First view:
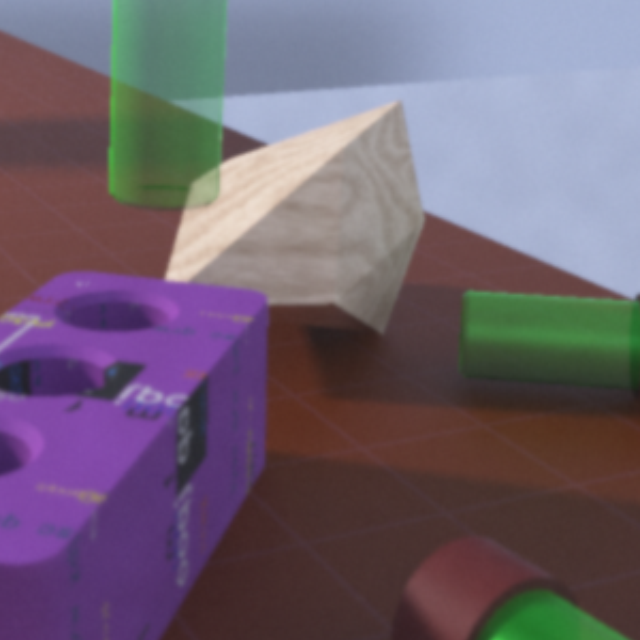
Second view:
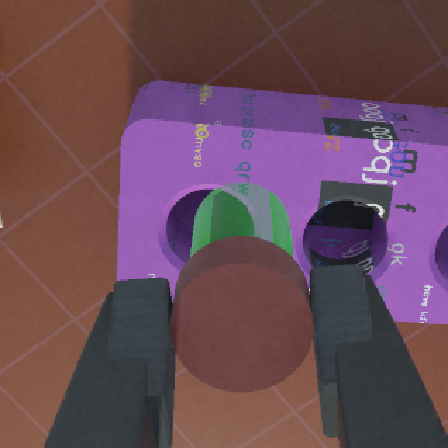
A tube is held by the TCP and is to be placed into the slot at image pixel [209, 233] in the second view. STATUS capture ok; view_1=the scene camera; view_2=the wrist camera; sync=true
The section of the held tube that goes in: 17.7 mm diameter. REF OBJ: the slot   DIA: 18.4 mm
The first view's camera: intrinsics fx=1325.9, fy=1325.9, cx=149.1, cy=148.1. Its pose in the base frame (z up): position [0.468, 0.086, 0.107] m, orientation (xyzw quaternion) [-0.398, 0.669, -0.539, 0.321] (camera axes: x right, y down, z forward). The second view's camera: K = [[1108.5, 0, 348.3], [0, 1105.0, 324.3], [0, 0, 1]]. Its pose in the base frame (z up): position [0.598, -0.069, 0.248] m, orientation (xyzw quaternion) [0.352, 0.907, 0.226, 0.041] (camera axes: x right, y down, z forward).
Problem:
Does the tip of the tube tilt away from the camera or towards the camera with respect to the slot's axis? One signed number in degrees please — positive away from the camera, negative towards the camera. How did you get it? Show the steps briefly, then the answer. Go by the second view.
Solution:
If it were straight, the tube would be seen about 21° from end-on
It's seen about 19° from end-on
Its tail end leans 21 - 19 = 2° towards the camera, so its tip points away from the camera
=> 2

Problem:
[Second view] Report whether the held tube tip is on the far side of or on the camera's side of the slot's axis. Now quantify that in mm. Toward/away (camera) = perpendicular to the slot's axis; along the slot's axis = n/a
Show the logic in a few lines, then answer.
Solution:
The second view: tip at (242, 226), slot at (209, 233)
The first view: tip at (164, 197), slot at (116, 310)
Let g be the gap along the axis, d the offset away from the second view's camera, and s the offset to the right in the second view
s ≈ 6.3 mm
In the second view it looks -1.8 mm out along the axis: 0.37 g + 0.93 d - 0.03 s = -1.8
In the first view it looks 17.9 mm out along the axis: 0.94 g + 0.11 d - 0.31 s = 17.9
Solving: g = 22.4 mm, d = -10.6 mm
=> 10.6 mm to the camera's side
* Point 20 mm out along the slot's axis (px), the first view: (115, 197)
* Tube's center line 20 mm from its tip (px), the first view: (167, 75)
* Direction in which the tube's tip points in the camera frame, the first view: [-0.03, 0.97, 0.22]
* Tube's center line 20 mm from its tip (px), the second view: (242, 265)
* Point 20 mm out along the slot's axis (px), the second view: (207, 271)
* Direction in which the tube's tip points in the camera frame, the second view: [-0.09, -0.41, 0.91]
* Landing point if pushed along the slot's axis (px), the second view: (242, 187)
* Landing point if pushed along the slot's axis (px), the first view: (164, 328)

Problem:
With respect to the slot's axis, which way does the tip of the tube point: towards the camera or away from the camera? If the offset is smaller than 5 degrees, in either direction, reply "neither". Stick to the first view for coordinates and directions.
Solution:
neither
